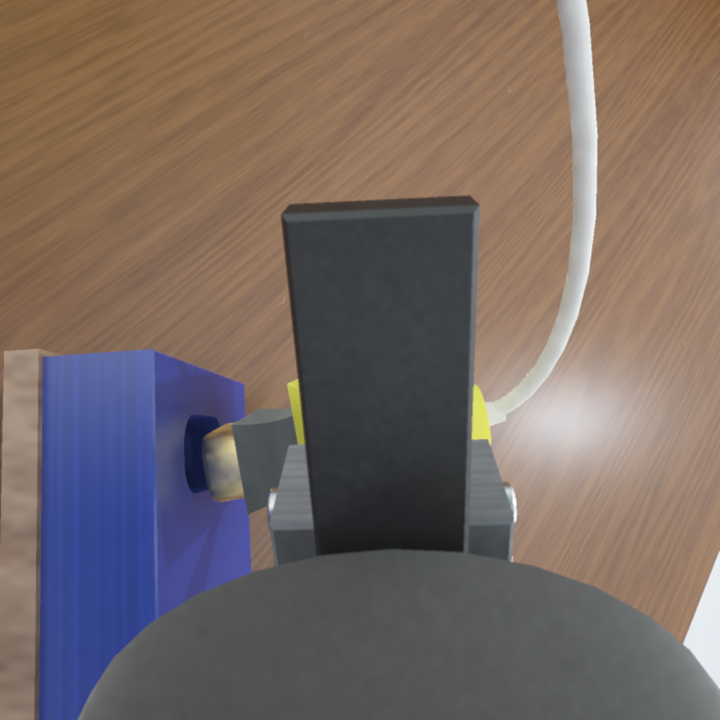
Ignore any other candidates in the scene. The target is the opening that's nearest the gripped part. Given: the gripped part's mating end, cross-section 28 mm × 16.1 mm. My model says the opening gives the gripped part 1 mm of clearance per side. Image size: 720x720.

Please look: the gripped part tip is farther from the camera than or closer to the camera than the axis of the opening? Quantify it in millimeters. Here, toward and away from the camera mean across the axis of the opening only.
0.8 mm farther

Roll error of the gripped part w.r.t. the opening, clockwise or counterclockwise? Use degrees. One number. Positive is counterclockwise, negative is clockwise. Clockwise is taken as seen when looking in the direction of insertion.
9

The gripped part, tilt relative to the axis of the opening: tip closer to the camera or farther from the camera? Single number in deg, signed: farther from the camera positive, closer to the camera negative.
-1

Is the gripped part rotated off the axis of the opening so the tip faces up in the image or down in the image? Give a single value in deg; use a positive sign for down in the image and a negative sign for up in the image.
6

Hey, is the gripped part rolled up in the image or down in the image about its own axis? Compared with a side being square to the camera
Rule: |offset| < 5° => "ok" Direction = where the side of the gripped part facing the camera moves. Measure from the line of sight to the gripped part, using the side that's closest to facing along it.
down

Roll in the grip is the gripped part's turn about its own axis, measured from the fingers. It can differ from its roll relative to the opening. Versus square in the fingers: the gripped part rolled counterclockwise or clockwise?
clockwise
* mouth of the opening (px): (205, 452)
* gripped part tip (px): (219, 461)
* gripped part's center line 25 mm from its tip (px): (320, 443)
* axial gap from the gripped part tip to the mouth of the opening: 3.2 mm
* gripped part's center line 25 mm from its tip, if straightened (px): (321, 454)
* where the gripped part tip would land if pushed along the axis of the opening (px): (206, 462)
